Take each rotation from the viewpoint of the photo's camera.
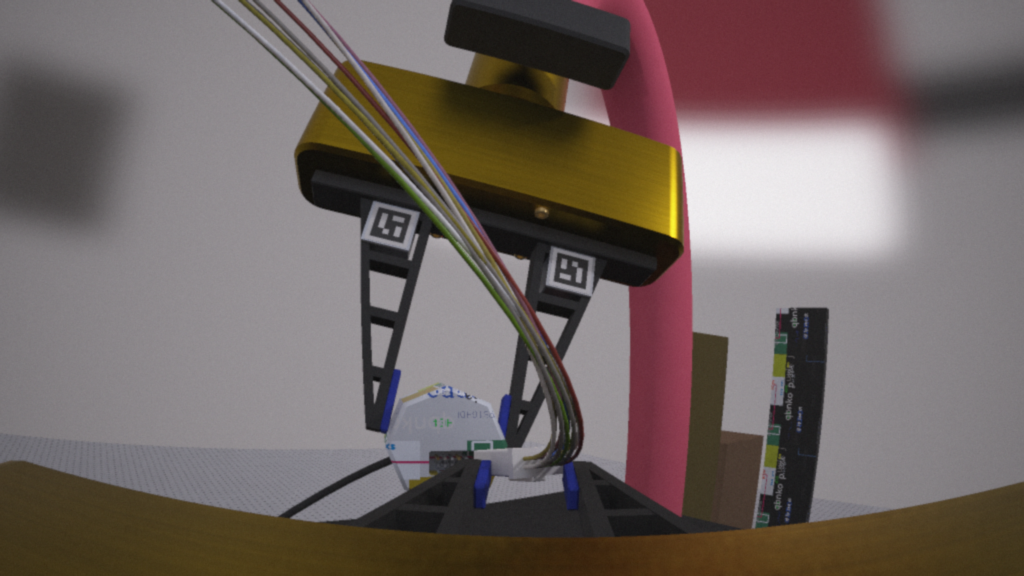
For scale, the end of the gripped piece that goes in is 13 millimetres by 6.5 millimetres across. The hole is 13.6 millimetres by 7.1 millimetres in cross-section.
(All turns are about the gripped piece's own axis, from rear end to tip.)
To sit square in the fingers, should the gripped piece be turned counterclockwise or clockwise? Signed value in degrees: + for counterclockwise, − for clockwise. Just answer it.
-5.2
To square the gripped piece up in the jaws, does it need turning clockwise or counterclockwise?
clockwise
